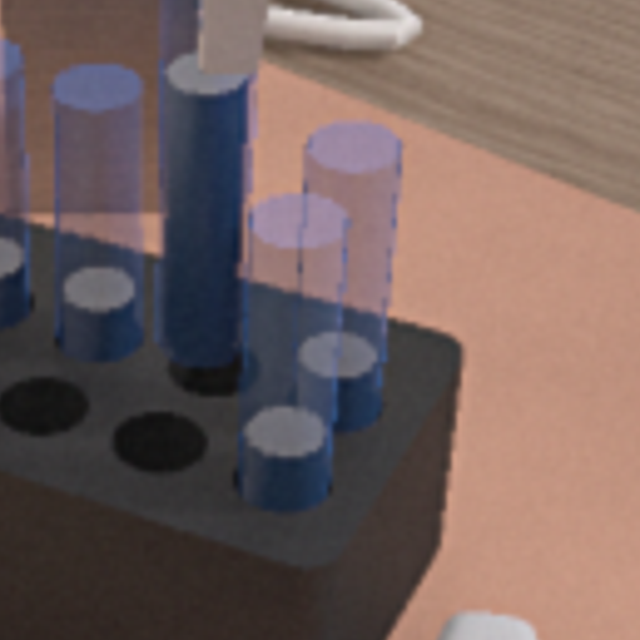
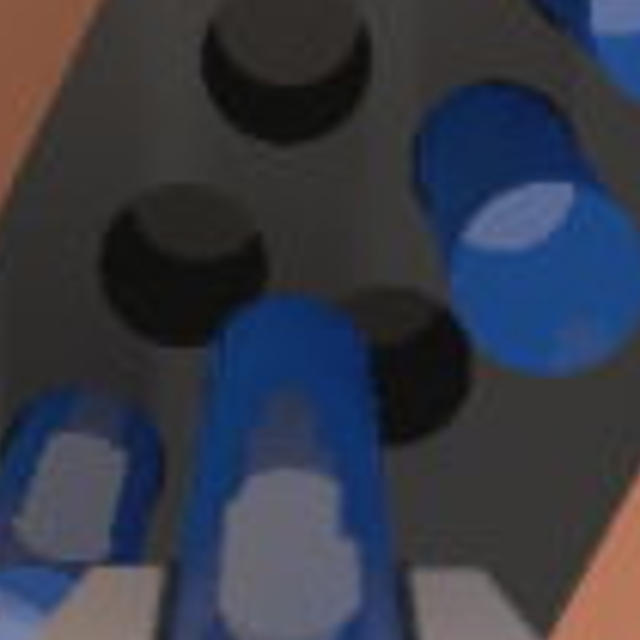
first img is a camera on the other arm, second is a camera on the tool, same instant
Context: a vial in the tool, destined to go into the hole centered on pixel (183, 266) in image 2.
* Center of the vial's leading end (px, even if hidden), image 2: [288, 370]
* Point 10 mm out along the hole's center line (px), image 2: [176, 295]
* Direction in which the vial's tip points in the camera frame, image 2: [0.00, -0.19, 0.98]
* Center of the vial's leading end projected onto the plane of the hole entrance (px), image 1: [198, 403]
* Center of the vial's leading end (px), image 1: [200, 343]
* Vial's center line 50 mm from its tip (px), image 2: [286, 608]
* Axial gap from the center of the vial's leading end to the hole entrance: 10.2 mm
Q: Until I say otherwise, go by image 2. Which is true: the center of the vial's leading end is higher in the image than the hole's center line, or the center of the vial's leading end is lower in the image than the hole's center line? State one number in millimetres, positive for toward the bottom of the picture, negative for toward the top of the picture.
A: 5.5
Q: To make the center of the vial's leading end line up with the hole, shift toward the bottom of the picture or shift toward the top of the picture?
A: Up
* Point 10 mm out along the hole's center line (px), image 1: [160, 383]
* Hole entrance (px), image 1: [159, 442]
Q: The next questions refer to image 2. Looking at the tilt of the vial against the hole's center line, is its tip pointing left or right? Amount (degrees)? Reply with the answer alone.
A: 0°
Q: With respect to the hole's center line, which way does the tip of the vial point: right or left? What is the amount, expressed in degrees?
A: 0°
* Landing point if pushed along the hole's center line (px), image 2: [289, 337]
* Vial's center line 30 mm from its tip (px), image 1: [206, 151]
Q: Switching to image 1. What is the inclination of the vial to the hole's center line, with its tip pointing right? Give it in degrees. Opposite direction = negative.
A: 0
